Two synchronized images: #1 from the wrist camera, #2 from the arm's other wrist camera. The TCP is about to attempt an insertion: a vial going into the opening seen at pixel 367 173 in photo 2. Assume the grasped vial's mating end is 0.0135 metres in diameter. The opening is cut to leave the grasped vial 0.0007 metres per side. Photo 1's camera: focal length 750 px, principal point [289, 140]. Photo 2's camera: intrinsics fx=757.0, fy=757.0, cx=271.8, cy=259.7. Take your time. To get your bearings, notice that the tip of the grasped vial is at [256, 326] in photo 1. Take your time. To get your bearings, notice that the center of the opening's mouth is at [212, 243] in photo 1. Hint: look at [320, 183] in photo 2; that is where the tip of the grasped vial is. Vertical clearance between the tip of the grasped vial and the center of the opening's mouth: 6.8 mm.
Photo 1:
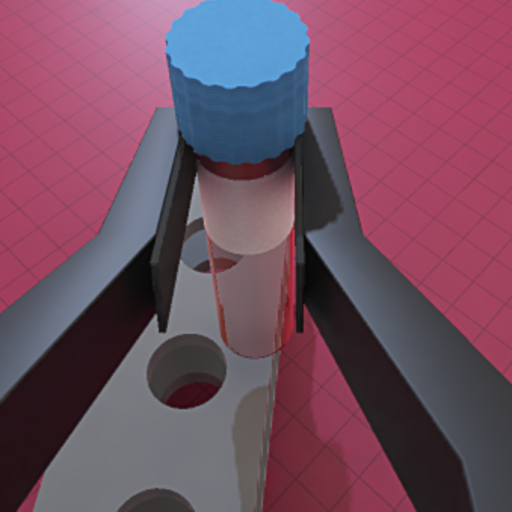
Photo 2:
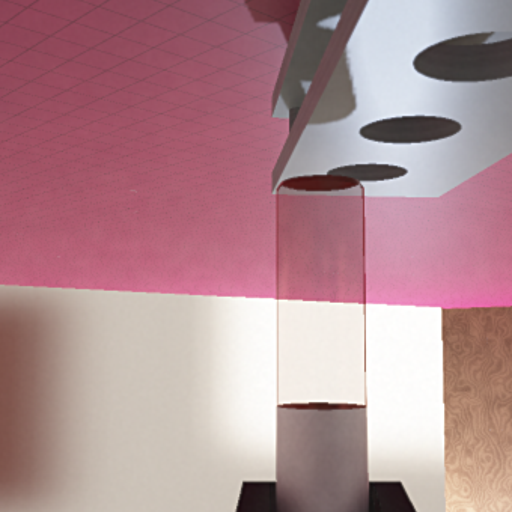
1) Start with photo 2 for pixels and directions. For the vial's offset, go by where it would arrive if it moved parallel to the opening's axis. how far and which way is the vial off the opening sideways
7.8 mm left
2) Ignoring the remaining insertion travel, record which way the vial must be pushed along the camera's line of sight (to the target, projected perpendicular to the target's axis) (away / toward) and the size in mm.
Away, 24.1 mm
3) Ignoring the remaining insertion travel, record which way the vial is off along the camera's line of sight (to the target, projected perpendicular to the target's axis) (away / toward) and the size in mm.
Toward, 24.1 mm
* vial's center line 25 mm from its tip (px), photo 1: [251, 249]
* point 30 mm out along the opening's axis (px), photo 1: [199, 148]
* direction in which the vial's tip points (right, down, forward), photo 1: [0.00, 0.68, 0.74]
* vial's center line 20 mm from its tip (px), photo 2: [320, 314]
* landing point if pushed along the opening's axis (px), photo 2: [319, 139]
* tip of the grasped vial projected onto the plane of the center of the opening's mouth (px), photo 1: [257, 344]
